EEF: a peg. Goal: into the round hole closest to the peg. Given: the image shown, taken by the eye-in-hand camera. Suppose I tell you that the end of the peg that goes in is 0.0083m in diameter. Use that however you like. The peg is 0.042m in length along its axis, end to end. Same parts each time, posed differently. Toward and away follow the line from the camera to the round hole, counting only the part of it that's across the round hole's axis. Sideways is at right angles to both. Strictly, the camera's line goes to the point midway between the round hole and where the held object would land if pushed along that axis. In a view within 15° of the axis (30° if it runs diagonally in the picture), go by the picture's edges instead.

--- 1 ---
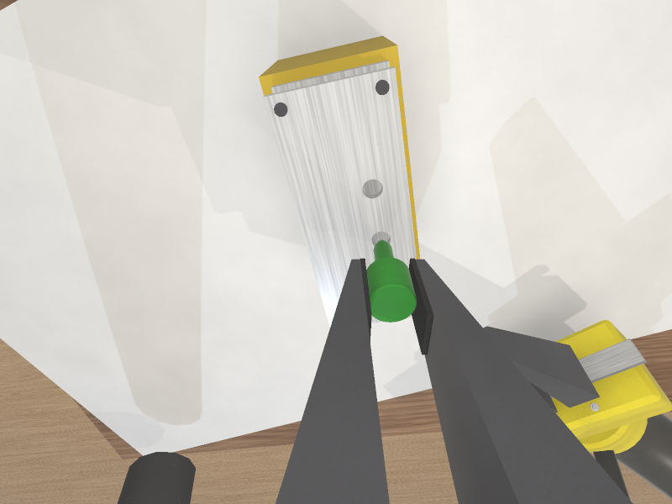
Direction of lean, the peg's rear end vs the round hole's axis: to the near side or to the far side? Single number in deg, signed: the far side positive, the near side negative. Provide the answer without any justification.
0

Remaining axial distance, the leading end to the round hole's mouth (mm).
3.7 mm

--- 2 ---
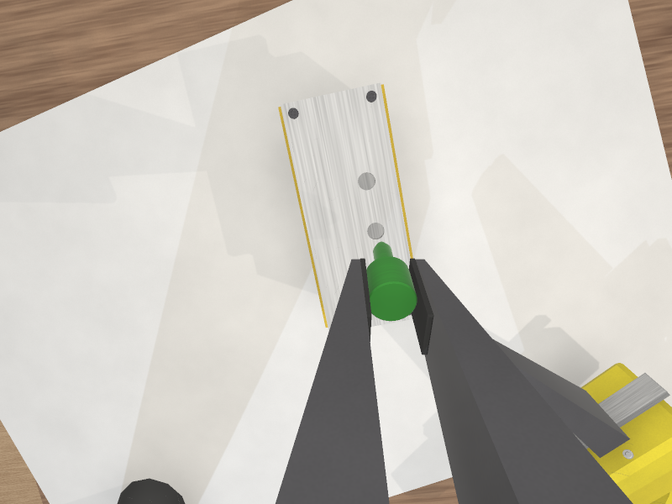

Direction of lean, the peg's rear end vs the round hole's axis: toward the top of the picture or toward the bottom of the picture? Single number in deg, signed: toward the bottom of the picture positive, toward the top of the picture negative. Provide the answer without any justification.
21

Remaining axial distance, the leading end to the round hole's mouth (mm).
Hard to tell from nearly end-on: about 11 to 32 mm. A look from the side would help.

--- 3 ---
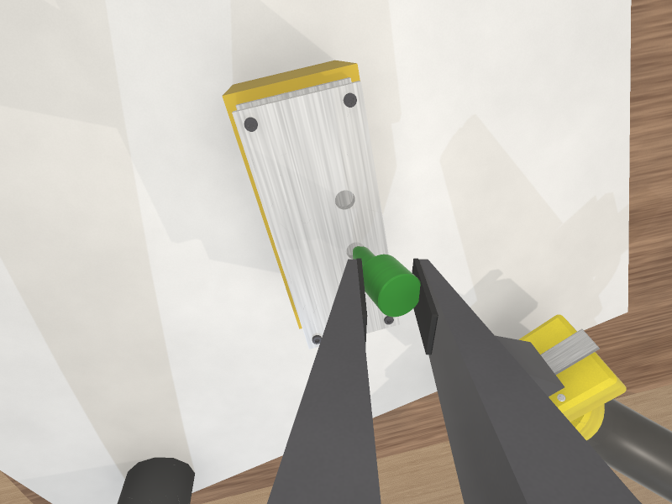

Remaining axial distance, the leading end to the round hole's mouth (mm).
3.4 mm

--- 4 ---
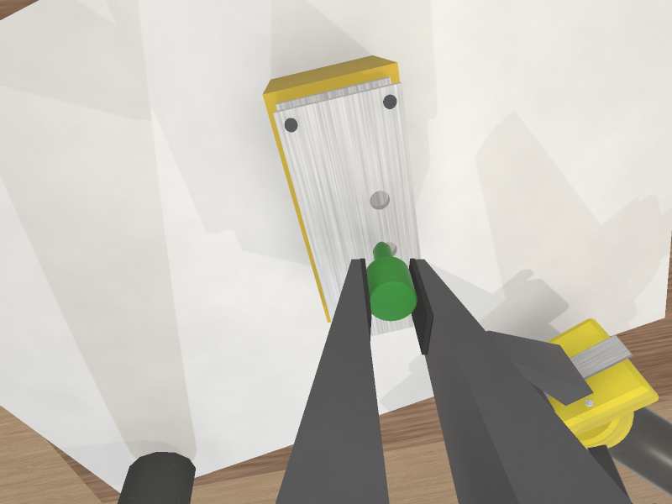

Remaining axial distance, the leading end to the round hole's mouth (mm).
3.1 mm

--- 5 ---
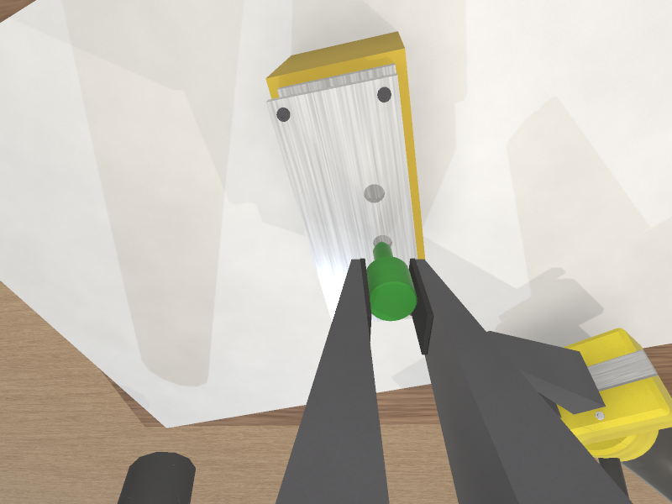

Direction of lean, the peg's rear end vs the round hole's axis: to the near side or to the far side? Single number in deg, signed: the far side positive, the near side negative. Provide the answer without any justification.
-5

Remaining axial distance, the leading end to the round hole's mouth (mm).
3.9 mm

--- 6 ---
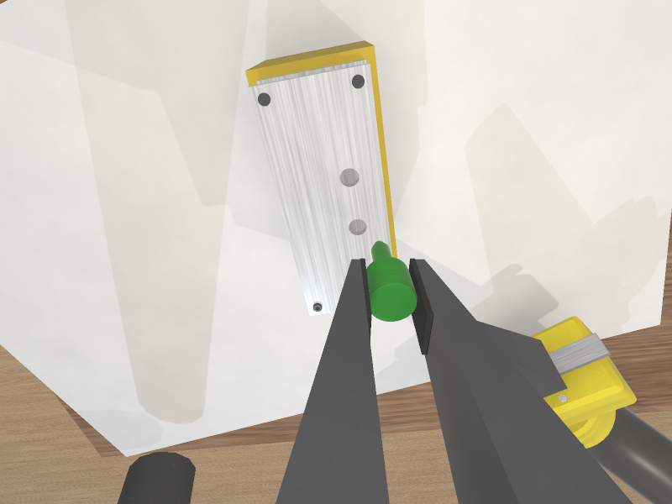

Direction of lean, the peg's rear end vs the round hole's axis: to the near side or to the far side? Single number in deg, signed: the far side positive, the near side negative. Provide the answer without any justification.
1

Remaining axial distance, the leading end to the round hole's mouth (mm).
16.4 mm

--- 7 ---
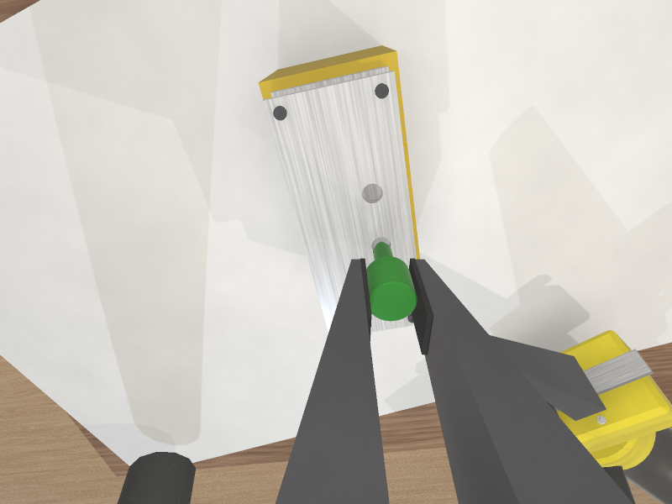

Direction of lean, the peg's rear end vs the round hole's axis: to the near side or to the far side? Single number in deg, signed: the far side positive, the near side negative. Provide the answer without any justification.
0

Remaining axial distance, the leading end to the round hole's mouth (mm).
0.2 mm

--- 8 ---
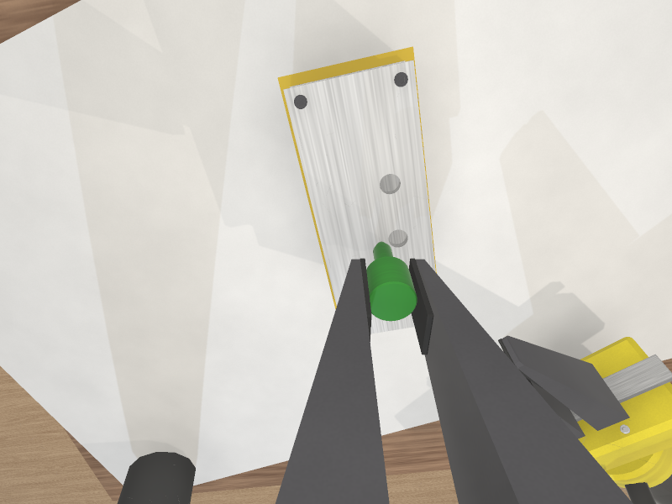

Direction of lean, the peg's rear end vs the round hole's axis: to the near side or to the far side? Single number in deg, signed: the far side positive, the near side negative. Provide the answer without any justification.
4

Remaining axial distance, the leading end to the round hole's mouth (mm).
0.3 mm
